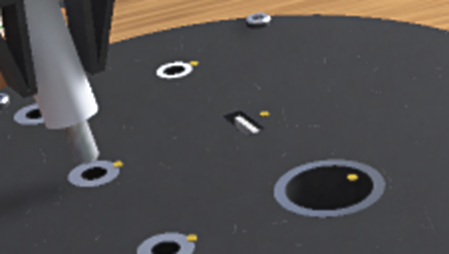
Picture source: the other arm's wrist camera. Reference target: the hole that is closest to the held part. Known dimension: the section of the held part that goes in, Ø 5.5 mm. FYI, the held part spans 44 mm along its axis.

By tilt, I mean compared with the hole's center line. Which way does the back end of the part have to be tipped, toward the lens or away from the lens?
Toward the lens

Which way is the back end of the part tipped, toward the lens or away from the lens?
Away from the lens

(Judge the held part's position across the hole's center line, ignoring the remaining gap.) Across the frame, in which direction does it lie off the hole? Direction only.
left

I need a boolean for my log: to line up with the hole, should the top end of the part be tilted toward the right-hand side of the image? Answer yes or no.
yes

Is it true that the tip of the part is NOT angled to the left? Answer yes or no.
yes

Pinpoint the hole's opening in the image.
[94, 173]

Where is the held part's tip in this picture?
[88, 160]

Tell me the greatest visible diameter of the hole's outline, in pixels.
27 px

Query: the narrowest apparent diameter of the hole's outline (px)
13 px

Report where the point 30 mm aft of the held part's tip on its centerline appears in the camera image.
[41, 37]

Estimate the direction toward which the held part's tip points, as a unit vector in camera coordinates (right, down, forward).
[0.29, 0.89, 0.34]

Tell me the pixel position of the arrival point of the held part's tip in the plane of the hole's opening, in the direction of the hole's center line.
[91, 176]
